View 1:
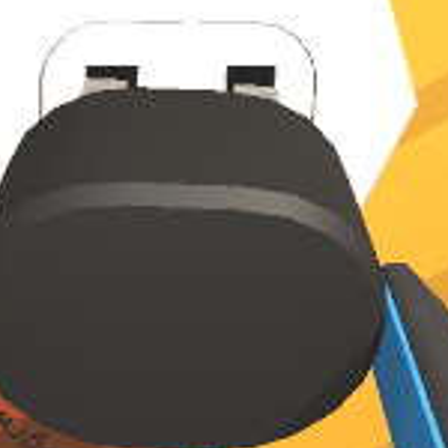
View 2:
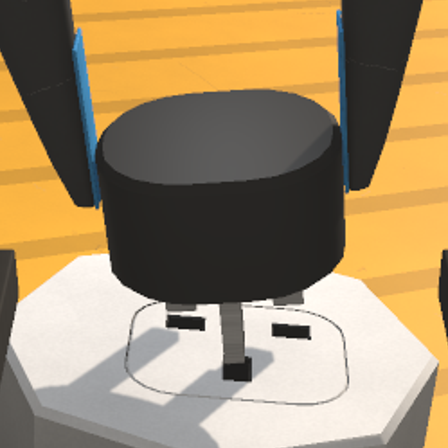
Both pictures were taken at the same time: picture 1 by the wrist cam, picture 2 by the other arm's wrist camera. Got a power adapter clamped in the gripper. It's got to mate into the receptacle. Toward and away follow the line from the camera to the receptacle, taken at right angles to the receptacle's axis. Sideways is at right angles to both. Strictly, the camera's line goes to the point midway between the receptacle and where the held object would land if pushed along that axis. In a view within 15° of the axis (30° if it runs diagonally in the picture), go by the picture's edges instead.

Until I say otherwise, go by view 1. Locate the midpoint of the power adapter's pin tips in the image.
(177, 149)

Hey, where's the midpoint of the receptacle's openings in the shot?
(178, 140)

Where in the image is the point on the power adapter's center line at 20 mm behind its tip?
(175, 221)

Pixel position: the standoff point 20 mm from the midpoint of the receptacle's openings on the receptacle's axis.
(202, 195)

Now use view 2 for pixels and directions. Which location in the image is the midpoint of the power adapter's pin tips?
(235, 331)

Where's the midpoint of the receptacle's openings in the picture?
(237, 349)

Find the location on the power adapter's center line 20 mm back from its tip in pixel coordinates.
(227, 246)

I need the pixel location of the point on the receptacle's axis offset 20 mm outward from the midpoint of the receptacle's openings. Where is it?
(246, 260)

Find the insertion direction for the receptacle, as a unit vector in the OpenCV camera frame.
[-0.08, 0.87, 0.48]

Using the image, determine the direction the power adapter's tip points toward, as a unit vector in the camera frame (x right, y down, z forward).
[0.08, 0.82, 0.57]

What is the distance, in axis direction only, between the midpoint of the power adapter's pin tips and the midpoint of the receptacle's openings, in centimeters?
0.4

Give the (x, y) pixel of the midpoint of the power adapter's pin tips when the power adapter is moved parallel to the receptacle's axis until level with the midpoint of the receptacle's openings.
(233, 348)

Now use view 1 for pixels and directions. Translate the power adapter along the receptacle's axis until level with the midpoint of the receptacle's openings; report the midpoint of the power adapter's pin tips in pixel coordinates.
(173, 139)

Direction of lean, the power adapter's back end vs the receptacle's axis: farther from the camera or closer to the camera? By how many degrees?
2.2 degrees farther

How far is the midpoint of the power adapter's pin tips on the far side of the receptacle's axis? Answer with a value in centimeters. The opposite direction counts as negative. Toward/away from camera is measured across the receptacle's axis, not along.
-0.1

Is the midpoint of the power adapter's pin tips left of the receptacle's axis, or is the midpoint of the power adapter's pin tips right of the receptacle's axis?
Left

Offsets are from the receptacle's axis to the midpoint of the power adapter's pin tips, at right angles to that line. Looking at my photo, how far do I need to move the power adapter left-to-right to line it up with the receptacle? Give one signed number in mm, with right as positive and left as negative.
+1 mm

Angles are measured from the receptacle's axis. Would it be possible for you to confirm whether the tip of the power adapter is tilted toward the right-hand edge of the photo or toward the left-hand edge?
It is tilted toward the right-hand edge.

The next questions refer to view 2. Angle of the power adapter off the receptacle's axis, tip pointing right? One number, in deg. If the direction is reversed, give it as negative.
8.8

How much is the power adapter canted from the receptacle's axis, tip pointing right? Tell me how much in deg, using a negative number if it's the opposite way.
8.8
